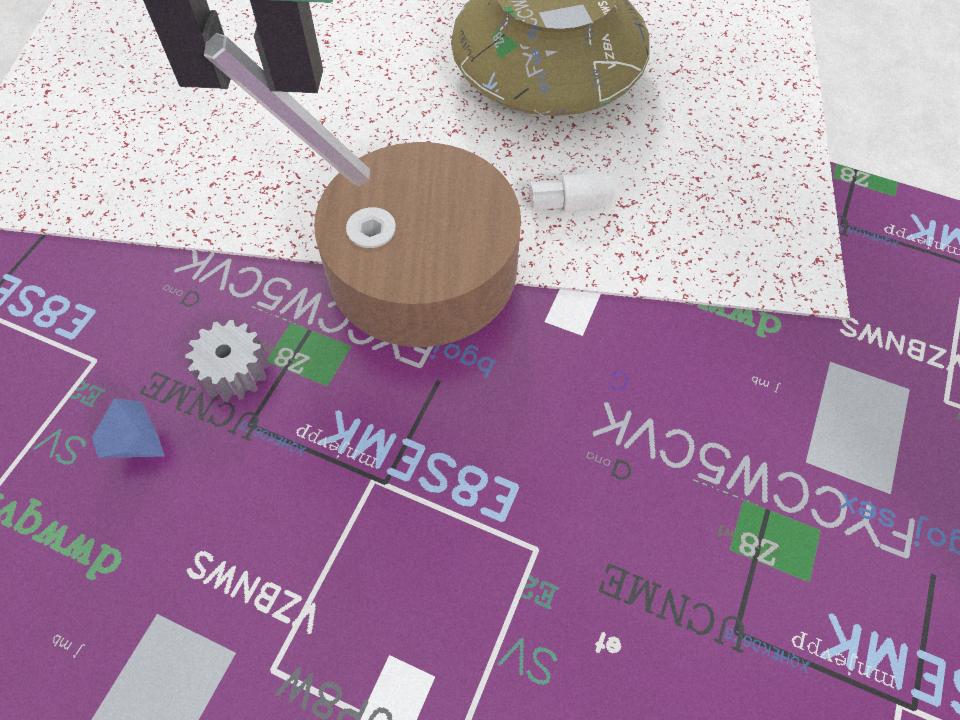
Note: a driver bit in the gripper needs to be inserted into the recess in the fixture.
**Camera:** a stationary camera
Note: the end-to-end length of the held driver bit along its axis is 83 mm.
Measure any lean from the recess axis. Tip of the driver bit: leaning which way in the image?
Right
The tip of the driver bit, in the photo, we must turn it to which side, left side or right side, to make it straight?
left
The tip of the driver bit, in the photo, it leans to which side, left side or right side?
right
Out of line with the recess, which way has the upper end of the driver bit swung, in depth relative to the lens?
Toward the lens
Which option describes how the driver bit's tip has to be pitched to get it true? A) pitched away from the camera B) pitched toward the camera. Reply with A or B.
B
